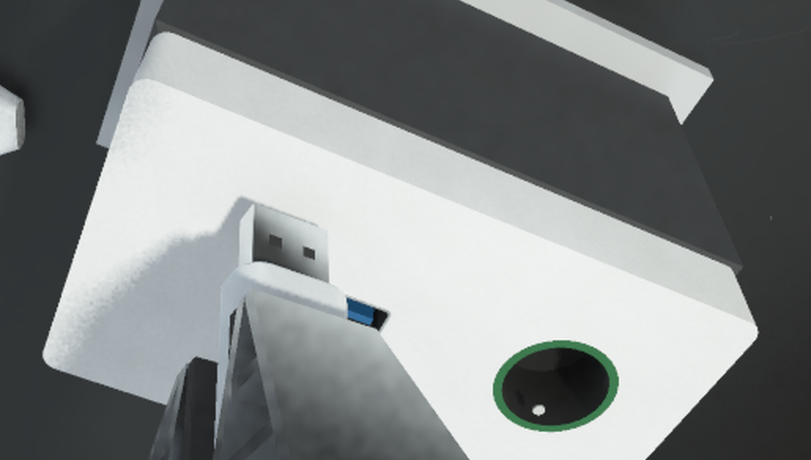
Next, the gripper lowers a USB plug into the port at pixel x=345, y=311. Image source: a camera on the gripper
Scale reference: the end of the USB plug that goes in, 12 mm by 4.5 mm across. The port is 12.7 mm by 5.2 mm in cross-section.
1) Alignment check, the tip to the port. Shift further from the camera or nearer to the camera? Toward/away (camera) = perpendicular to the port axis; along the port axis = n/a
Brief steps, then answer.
Tip at (284, 225), port at (345, 311)
Gap along the axis ≈ 4.0 mm
Pushed straight in, it lands at (286, 209)
Its miss has a component of 93.9 px nearer to the camera
Scale that way ≈ 5.36 px/mm
Offset = 93.9 / 5.36 = 17.5 mm
Answer: further
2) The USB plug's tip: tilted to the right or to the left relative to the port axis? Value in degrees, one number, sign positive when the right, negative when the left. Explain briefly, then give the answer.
Tip at (284, 225)
10 mm back along its center line: (284, 280)
If it were straight, that would be at (277, 266)
The difference has a component of 7.9 px to the right
At about 7.42 px/mm, that's 7.9 / 7.42 = 1.1 mm
Its rear end leans asin(1.1 / 10) = 6° that way, so its tip points to the left
Answer: -6
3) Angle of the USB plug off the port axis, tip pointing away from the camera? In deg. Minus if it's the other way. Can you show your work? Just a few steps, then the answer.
Tip at (284, 225)
10 mm back along its center line: (284, 280)
If it were straight, that would be at (277, 266)
The difference has a component of 14.7 px further from the camera
At about 5.91 px/mm, that's 14.7 / 5.91 = 2.5 mm
Its rear end leans asin(2.5 / 10) = 14° that way, so its tip points nearer to the camera
Answer: -14
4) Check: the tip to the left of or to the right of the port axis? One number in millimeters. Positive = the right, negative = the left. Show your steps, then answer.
Tip at (284, 225), port at (345, 311)
Gap along the axis ≈ 4.0 mm
Pushed straight in, it lands at (286, 209)
Its miss has a component of 69.8 px to the left
Scale that way ≈ 6.64 px/mm
Offset = 69.8 / 6.64 = 10.5 mm
Answer: -10.5
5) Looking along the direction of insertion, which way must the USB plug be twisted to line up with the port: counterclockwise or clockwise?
counterclockwise
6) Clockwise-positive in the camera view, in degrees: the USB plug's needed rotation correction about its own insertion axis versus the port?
-8°
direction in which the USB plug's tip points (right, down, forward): [-0.05, -0.81, 0.58]
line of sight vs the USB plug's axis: 49 degrees
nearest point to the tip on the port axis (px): (344, 327)
